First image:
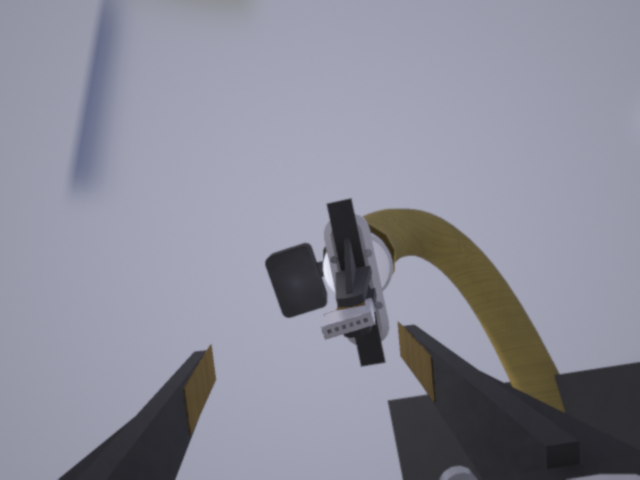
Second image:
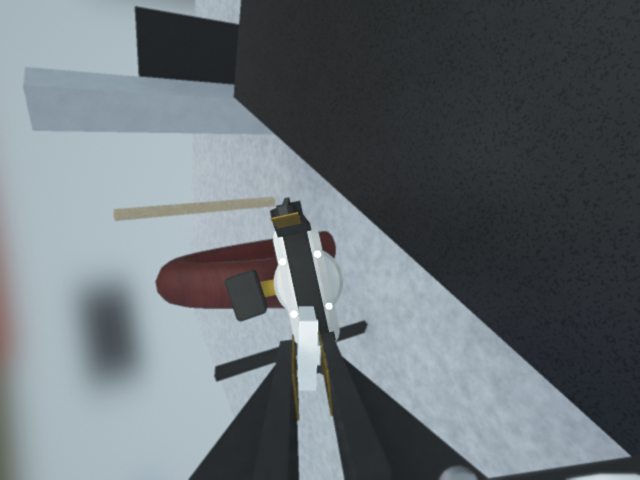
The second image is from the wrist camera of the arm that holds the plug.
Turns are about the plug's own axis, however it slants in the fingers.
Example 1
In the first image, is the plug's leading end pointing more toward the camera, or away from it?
toward
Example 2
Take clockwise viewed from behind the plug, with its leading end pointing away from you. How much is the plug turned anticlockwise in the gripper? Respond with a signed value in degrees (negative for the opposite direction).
-7
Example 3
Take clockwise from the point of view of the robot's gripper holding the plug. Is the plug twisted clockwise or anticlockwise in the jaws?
clockwise
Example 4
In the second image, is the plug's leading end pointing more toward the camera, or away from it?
away
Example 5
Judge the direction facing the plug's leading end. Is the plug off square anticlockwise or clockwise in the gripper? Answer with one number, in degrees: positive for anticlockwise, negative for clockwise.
7
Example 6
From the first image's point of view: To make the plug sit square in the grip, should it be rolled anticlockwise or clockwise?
clockwise
